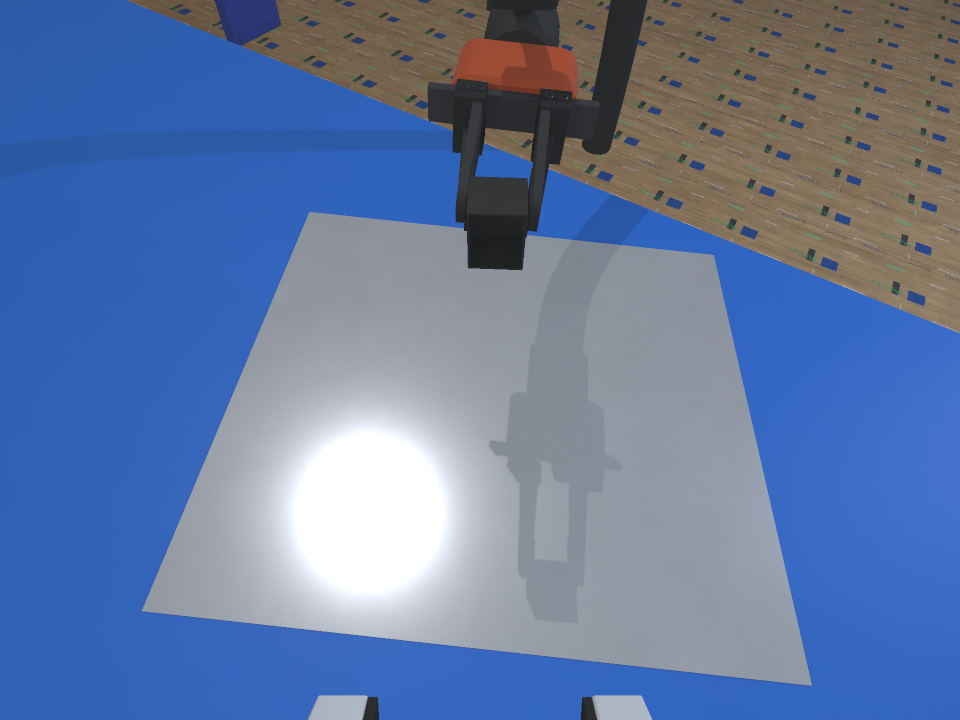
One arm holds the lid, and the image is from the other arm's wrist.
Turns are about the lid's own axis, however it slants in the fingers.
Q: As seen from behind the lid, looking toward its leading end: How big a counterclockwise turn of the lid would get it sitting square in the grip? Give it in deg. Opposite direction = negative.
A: +3.1
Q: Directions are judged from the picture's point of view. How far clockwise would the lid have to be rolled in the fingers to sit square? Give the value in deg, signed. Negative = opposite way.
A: +3.1
